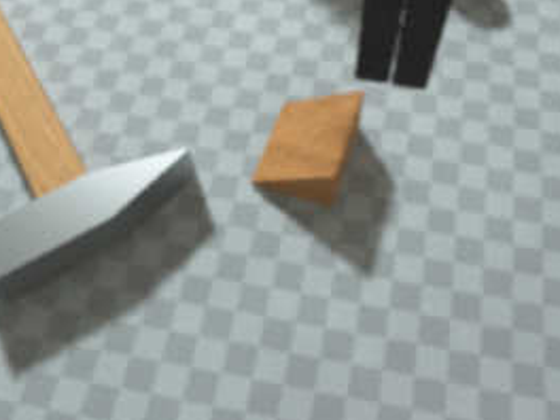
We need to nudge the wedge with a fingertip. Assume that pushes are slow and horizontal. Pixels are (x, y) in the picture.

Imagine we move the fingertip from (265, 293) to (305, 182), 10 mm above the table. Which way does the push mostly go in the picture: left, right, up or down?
up

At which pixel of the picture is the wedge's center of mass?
(317, 146)

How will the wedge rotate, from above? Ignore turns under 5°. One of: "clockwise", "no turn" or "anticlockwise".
no turn
